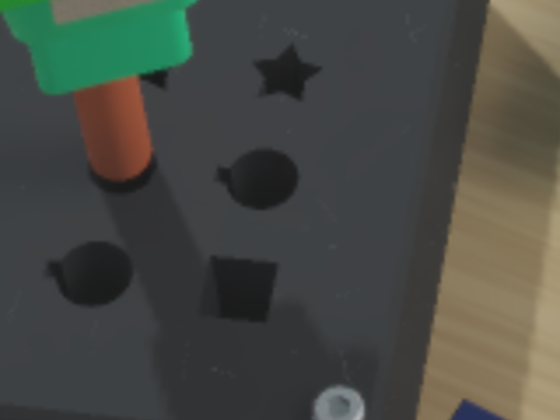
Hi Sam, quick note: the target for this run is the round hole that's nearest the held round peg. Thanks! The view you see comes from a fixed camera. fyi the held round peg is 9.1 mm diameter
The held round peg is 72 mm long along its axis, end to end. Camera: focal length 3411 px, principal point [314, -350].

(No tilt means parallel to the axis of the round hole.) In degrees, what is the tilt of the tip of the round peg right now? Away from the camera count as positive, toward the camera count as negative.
+7°
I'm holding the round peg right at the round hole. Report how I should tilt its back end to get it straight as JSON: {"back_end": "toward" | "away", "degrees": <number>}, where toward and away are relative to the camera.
{"back_end": "away", "degrees": 7}
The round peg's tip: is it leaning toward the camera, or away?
away
